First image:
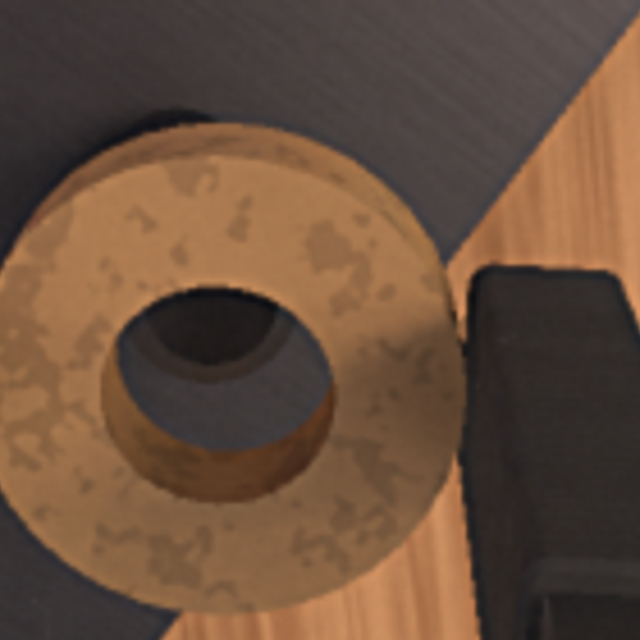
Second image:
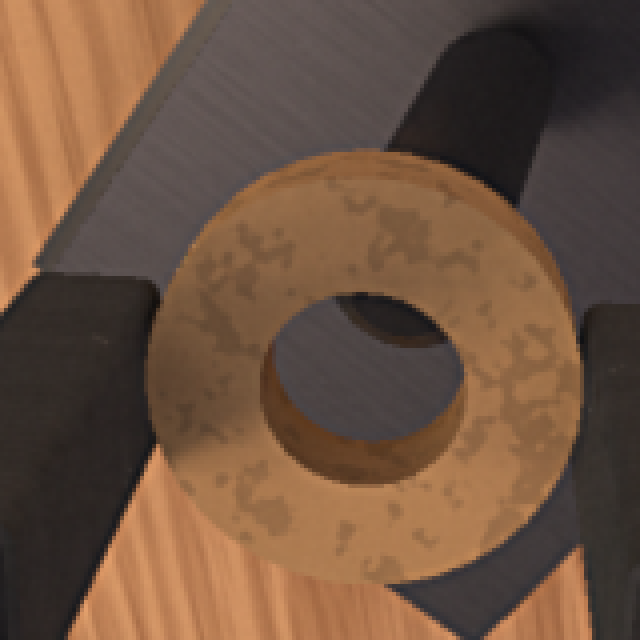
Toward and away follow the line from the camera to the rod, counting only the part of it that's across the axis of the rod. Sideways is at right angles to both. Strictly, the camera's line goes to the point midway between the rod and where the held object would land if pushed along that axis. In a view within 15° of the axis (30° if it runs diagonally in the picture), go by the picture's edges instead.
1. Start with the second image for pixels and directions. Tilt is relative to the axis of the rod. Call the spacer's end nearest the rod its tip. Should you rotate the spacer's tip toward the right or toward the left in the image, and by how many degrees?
Toward the right, 4.9°
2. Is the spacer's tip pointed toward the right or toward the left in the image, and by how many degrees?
Toward the left, 4.9°
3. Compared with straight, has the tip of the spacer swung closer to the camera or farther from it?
farther
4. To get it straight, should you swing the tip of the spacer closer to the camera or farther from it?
closer
